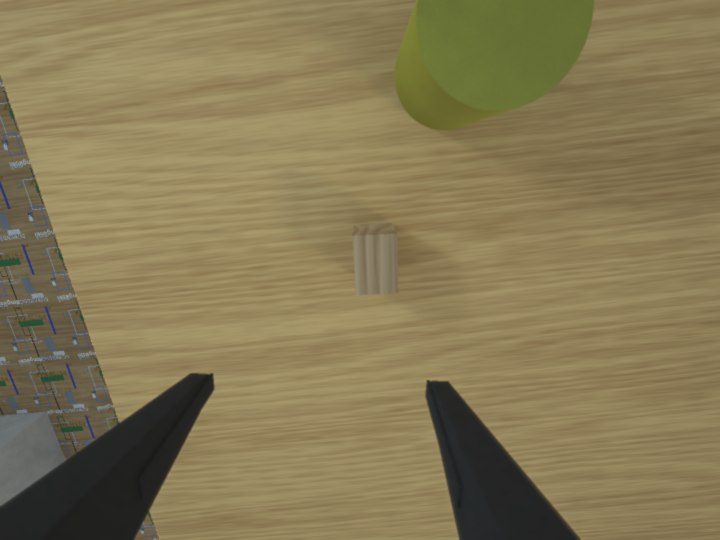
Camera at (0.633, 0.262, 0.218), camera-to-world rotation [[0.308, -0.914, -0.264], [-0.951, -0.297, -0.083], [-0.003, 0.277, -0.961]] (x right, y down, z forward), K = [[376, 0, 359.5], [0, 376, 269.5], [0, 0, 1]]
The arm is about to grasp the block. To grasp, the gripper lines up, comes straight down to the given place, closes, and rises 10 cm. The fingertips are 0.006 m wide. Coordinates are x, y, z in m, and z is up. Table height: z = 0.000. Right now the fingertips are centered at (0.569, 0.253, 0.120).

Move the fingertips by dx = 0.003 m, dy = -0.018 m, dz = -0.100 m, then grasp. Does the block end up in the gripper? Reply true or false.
true

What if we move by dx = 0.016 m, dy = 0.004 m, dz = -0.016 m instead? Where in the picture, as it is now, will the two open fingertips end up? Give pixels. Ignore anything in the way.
(230, 308) and (423, 314)

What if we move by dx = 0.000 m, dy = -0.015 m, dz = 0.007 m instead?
(257, 410) and (480, 417)

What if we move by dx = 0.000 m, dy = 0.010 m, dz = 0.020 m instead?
(142, 415) and (399, 422)
